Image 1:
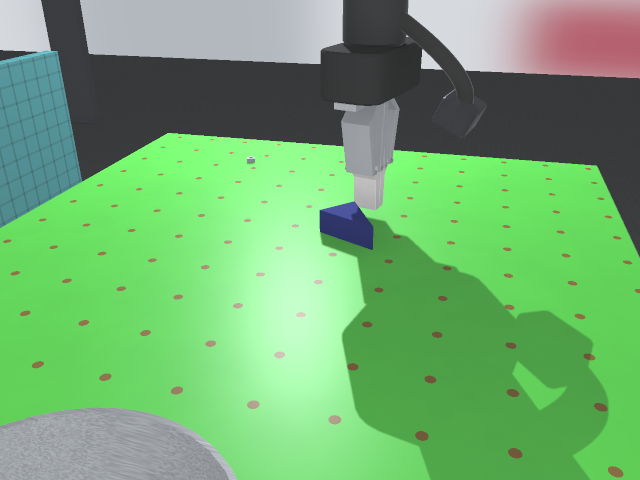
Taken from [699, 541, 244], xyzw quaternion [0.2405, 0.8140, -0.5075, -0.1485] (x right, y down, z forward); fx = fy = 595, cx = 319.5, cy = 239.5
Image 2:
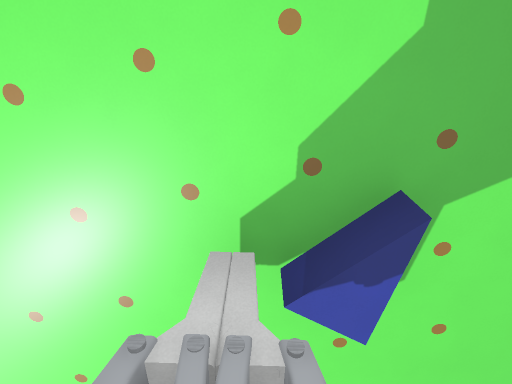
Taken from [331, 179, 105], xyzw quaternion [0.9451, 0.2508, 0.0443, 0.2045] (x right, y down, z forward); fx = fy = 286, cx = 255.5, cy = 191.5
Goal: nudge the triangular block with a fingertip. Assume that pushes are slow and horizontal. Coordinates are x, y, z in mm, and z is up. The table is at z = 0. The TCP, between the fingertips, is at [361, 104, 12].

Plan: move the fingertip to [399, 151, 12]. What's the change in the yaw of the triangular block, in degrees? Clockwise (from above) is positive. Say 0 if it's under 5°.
28
